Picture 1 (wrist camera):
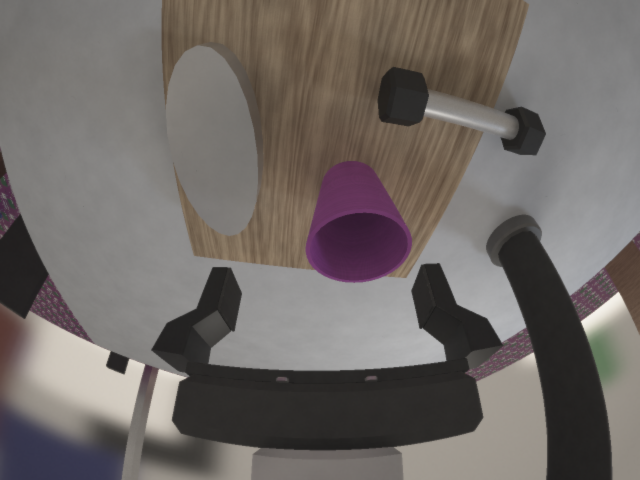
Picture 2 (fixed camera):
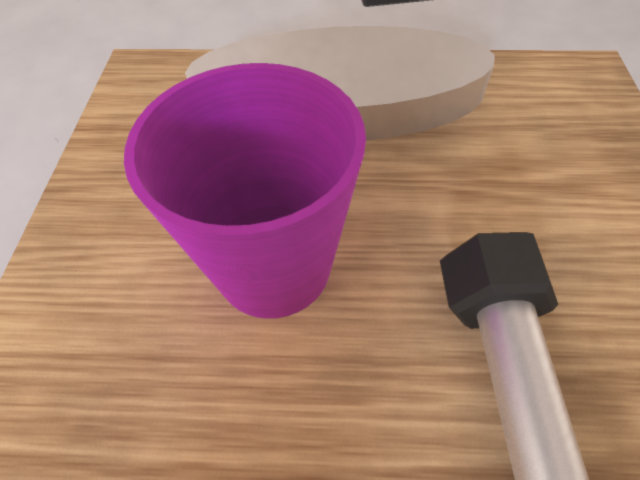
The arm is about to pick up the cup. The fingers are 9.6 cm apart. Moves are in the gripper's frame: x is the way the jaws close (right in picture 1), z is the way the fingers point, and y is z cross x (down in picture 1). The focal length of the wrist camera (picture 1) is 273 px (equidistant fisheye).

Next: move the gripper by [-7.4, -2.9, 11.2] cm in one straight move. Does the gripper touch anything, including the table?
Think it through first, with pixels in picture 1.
Path of the gripper's tip: [326, 280] to [231, 143]
Height above the table: 15.2 cm to 4.0 cm
Nothing is in the way.
Answer: No.

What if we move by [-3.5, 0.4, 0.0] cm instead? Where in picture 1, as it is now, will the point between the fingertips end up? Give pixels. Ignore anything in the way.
[260, 285]

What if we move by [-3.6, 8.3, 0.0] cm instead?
[281, 343]

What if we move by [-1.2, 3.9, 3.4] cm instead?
[309, 274]

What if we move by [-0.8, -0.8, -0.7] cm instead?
[308, 283]

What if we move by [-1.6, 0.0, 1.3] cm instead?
[297, 262]

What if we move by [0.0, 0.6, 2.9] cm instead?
[325, 248]

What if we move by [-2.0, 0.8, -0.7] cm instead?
[289, 300]

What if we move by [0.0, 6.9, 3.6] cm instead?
[327, 295]
